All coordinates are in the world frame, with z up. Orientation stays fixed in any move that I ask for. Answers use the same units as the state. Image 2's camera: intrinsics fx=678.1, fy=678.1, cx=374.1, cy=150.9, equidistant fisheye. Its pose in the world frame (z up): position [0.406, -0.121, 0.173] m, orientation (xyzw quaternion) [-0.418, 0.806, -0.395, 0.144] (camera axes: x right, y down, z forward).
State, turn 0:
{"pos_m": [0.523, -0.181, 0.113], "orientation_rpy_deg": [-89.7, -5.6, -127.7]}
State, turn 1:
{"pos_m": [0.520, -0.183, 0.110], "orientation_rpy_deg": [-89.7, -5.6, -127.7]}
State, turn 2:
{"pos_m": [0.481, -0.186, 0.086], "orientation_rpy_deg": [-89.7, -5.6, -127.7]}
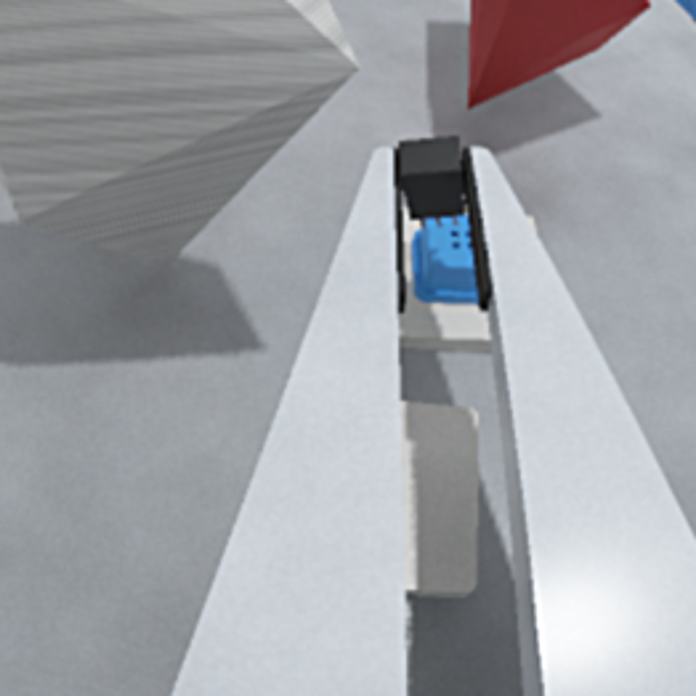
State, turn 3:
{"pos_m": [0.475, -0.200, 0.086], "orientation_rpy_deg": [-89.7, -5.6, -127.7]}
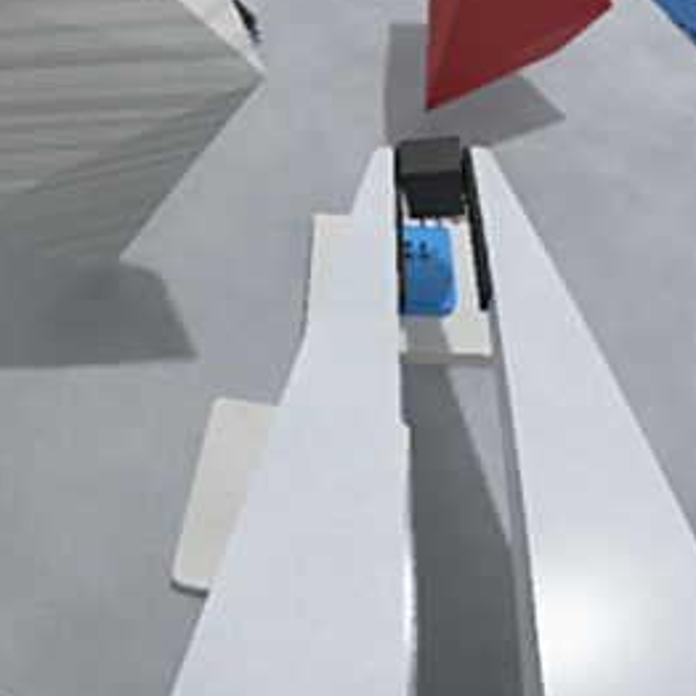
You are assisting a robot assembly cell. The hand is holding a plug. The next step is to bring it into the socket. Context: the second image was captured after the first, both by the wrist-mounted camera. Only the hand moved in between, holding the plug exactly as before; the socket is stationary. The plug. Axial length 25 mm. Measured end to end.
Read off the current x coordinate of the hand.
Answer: 0.475
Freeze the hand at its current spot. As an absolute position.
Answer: [0.475, -0.200, 0.086]
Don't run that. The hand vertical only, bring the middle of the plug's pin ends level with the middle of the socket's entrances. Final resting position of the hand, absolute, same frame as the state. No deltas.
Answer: [0.475, -0.200, 0.075]
